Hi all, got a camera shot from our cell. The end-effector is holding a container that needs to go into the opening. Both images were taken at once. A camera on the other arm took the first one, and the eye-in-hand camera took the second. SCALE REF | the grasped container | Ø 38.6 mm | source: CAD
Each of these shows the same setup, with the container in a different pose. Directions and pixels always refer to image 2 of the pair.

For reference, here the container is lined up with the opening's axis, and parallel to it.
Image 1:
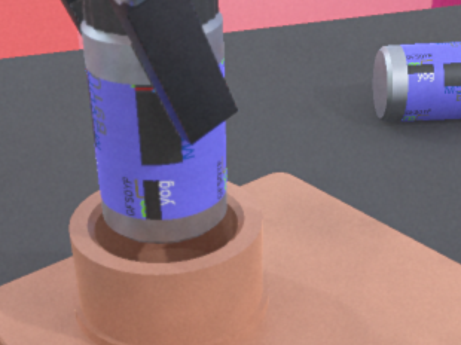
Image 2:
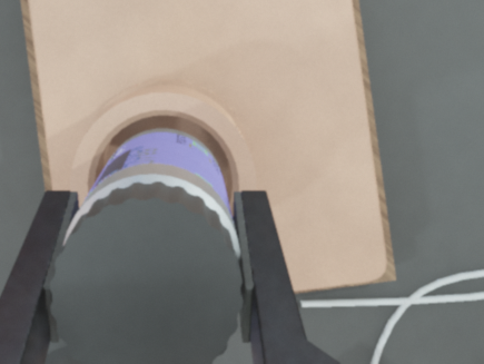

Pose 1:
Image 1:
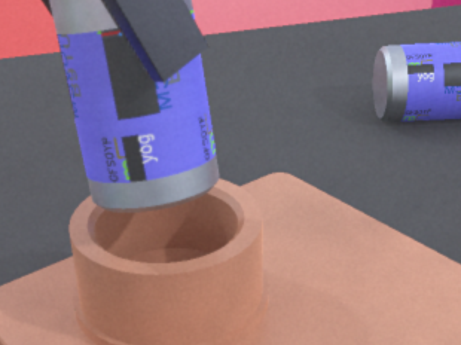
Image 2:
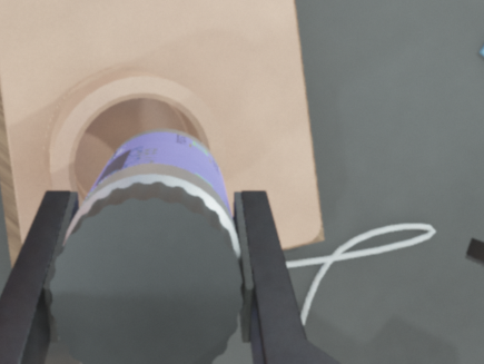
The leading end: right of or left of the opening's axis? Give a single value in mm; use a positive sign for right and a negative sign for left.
5
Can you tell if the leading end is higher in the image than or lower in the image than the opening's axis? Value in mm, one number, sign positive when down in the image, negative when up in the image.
5
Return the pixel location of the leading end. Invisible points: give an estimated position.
(163,187)
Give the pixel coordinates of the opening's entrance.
(142,164)
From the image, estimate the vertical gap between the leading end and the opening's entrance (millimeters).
13

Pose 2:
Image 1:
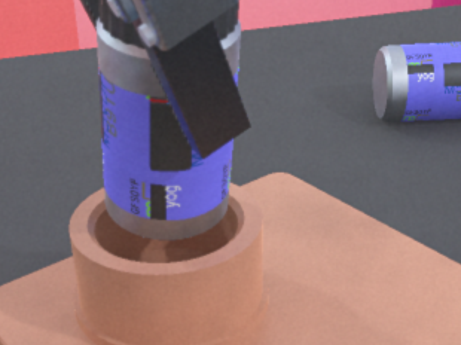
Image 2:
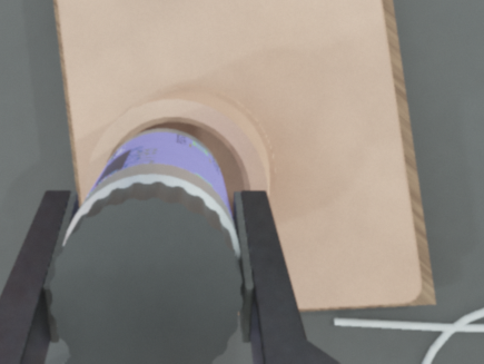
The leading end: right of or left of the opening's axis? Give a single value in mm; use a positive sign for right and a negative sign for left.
-3
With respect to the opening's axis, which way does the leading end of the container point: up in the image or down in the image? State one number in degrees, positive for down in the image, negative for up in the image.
-0.4
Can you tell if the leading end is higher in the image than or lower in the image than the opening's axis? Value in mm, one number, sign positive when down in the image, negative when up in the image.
-2
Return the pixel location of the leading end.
(163,187)
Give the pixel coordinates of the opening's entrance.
(174,192)
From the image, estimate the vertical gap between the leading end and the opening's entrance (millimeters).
3

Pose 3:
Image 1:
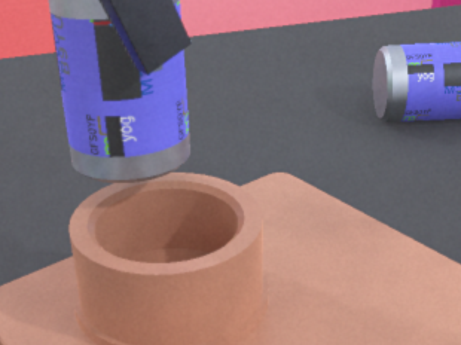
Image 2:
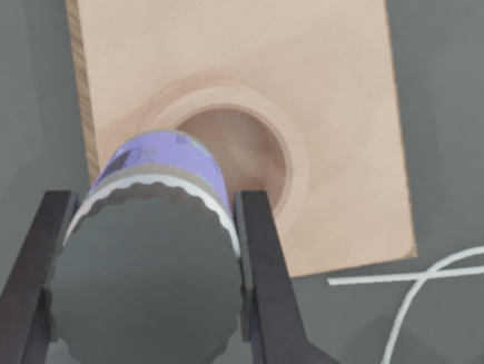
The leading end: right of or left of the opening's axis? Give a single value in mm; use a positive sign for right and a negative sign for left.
-20
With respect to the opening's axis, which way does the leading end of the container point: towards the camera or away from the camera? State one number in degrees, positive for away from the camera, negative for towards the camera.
2.6
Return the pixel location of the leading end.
(163,187)
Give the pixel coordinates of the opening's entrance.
(223,174)
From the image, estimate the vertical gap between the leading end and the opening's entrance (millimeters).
11

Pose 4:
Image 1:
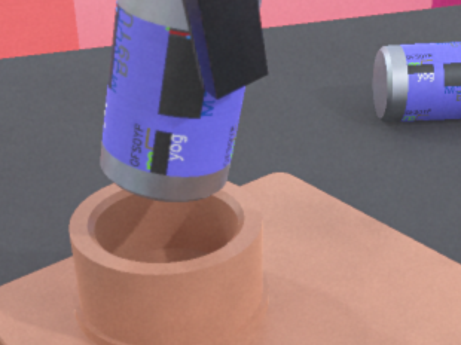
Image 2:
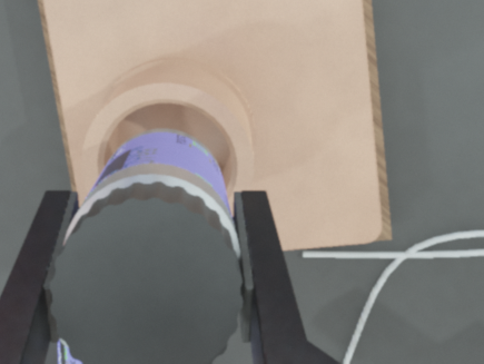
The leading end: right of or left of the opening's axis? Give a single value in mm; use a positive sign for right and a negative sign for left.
0
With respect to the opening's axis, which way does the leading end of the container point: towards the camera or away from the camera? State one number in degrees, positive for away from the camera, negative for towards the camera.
11.0
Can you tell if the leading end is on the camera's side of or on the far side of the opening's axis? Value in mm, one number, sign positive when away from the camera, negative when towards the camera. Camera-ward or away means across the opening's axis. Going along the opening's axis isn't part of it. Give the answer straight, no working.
0
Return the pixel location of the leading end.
(163,187)
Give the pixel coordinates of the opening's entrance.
(166,166)
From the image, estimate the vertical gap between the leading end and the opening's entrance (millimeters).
16

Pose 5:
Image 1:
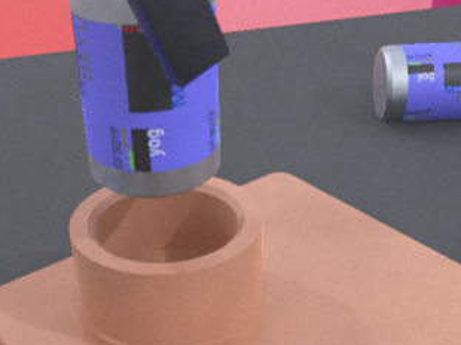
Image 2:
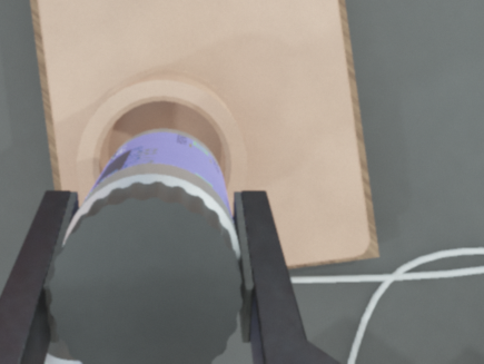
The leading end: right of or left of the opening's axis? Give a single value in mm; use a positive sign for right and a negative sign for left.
1
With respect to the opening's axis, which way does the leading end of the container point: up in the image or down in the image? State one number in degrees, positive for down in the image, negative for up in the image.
0.0
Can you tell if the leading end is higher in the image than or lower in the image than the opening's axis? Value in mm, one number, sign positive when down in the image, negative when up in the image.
3
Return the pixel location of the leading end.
(163,187)
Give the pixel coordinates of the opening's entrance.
(162,165)
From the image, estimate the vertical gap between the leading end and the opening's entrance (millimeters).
19
